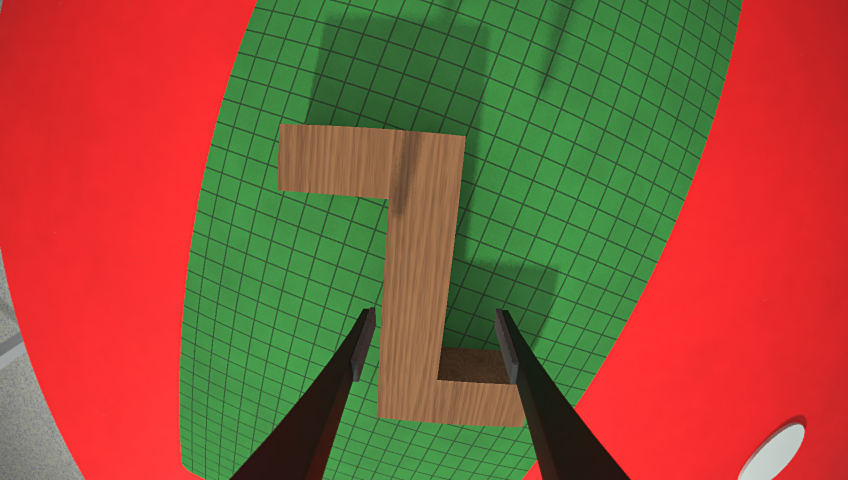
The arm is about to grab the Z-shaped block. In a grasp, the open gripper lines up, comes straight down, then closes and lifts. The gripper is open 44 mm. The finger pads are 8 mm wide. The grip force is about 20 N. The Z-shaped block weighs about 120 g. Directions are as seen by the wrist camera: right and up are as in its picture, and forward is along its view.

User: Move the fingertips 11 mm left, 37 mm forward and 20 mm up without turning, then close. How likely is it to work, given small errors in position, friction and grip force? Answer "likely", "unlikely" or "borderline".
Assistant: likely
